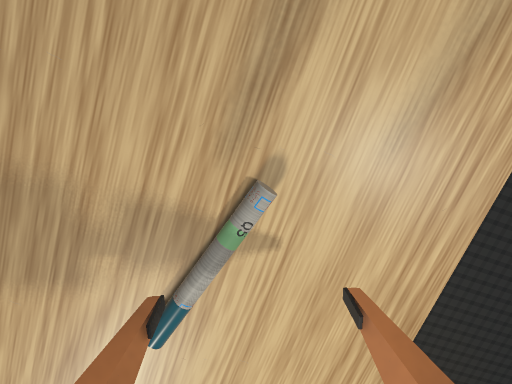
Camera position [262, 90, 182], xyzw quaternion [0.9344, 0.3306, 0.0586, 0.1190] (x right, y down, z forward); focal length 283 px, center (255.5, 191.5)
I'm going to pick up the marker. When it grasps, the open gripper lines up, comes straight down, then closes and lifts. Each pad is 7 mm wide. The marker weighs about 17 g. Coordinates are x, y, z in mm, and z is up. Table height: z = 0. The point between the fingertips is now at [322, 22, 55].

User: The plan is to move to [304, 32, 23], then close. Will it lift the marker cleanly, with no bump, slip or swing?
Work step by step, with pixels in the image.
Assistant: Open fingertips: [164, 241] and [316, 235]
Their height above the table: 23 mm
Way in: clear.
Between the pads: nothing. They close 7 mm short of it.
Answer: No

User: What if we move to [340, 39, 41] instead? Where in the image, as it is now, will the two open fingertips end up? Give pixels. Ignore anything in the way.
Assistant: [216, 281] and [378, 274]

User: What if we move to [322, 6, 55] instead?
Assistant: [147, 321] and [322, 313]

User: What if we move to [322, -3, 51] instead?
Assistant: [140, 327] and [308, 319]

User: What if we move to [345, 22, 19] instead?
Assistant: [210, 285] and [350, 279]
